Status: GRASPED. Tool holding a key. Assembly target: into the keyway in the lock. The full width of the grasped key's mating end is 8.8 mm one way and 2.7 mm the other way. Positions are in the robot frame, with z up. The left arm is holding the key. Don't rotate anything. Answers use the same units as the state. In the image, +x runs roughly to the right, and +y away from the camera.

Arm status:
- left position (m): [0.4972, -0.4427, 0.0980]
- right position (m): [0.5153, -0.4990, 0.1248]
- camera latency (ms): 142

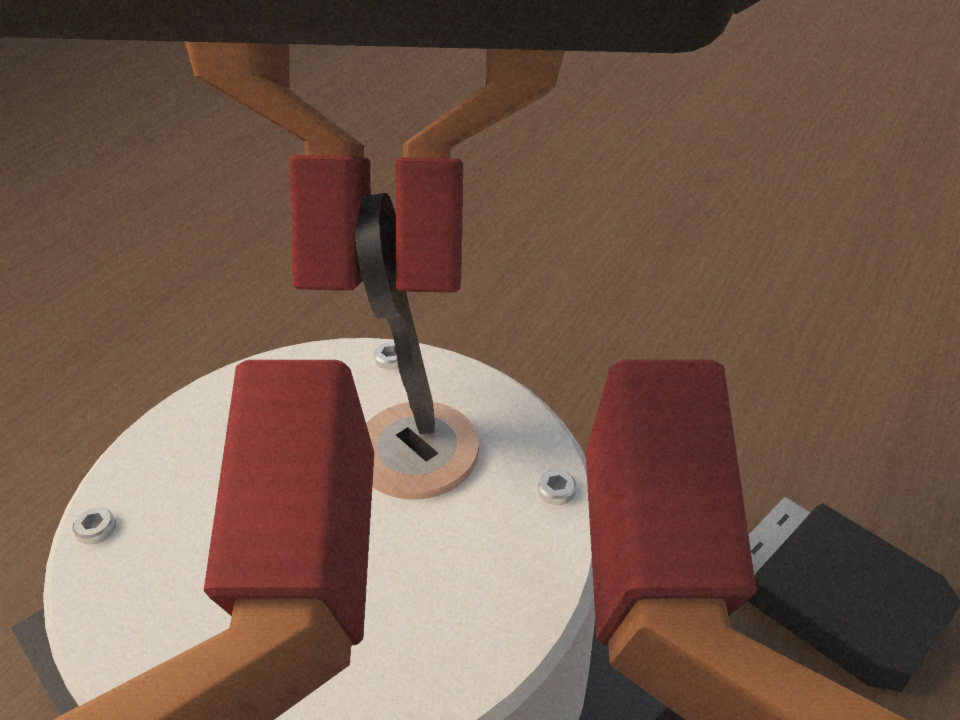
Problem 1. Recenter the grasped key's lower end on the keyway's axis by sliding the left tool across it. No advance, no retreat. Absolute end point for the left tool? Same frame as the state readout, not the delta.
[0.4955, -0.4462, 0.0980]
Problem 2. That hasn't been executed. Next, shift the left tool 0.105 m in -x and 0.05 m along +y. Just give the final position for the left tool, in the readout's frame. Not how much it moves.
[0.3922, -0.3927, 0.0980]
